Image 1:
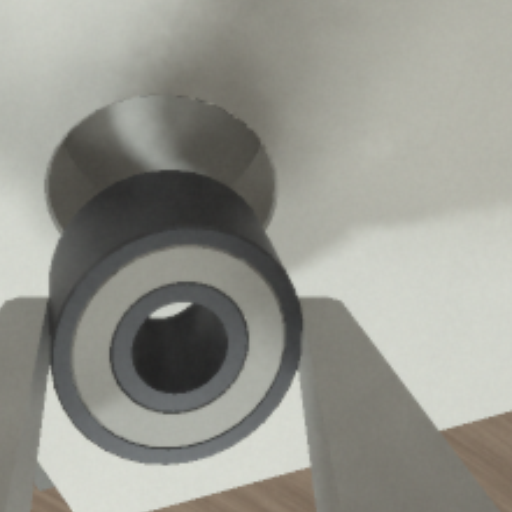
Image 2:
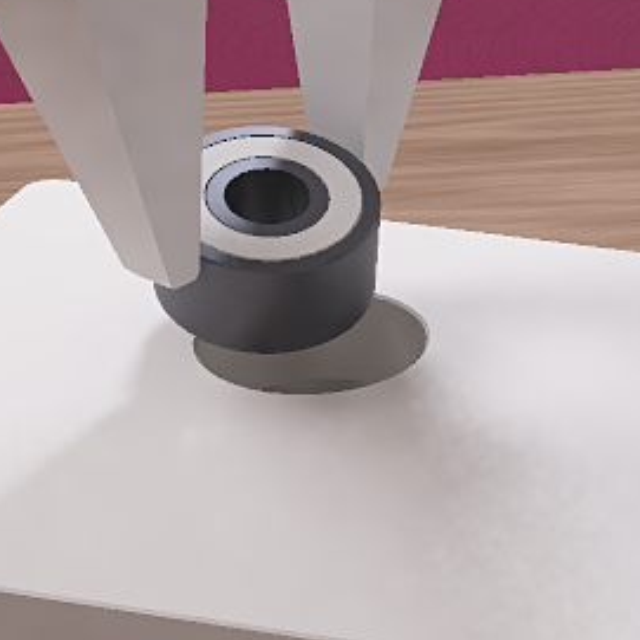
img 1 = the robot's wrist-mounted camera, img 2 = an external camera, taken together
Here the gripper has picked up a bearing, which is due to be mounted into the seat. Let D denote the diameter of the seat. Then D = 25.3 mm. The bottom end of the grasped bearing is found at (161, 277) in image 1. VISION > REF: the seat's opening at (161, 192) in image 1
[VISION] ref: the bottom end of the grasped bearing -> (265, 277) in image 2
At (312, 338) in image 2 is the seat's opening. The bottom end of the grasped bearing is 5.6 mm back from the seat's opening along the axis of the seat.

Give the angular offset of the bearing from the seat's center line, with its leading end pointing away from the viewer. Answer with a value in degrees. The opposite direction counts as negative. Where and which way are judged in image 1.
15
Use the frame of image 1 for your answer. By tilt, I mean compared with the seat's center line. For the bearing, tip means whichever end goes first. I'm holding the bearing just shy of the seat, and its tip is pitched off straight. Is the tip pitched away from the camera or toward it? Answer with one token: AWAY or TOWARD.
AWAY
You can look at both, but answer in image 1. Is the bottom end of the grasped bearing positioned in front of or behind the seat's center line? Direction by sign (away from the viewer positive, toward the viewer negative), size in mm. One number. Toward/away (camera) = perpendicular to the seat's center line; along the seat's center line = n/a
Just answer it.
6.7
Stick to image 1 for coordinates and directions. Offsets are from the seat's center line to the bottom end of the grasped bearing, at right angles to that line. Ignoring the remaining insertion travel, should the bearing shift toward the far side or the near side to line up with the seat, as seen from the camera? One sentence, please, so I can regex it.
It should shift toward the near side.
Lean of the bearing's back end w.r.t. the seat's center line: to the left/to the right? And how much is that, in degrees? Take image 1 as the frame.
9° right
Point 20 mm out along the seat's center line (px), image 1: (158, 347)
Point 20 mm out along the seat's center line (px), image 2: (303, 173)
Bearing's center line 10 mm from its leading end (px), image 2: (267, 210)
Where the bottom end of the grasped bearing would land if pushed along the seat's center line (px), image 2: (268, 321)
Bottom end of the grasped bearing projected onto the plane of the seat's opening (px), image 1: (162, 239)
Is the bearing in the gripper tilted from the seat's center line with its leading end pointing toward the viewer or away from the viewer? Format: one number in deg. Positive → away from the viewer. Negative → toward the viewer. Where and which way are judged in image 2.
17
